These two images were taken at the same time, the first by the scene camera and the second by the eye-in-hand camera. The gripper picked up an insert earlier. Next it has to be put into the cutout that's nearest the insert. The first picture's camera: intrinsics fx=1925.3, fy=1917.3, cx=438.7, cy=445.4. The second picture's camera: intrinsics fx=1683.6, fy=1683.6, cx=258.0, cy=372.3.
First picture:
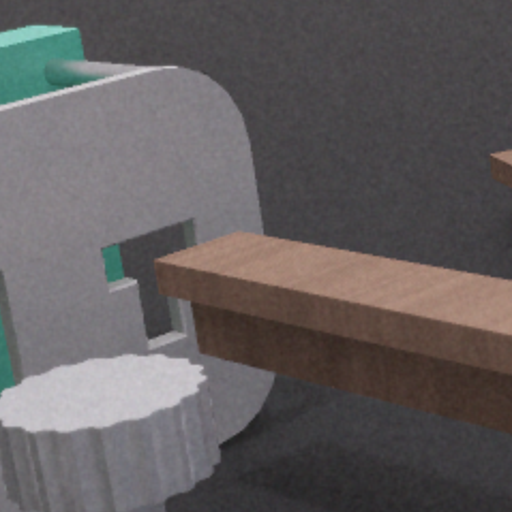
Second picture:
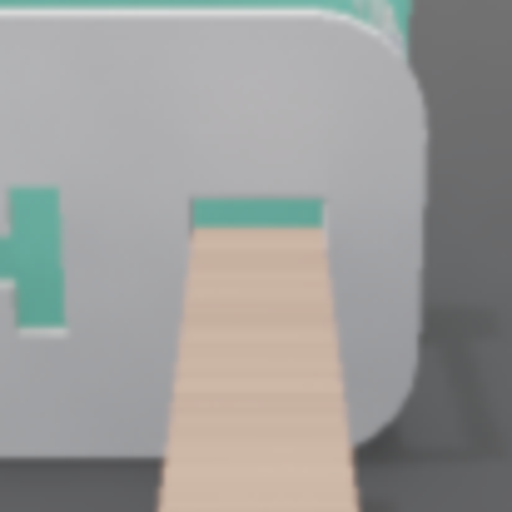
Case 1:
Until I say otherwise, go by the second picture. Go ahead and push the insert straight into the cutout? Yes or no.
Yes. It's lined up and straight, so slide it straight in.
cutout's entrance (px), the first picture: [158, 288]
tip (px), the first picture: [205, 297]
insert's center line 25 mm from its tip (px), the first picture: [304, 319]
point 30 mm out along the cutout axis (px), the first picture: [272, 313]
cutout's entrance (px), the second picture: [258, 262]
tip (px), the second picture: [258, 290]
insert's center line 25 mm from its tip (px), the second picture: [258, 358]
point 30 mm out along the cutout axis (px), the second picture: [258, 337]
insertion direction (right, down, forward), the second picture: [0.00, -0.38, 0.93]
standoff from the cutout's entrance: 12.9 mm
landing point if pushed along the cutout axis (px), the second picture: [258, 260]
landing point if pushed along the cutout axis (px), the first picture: [158, 286]
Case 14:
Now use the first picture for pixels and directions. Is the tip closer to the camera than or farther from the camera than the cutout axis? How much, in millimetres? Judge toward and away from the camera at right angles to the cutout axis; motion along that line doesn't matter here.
0.1 mm closer
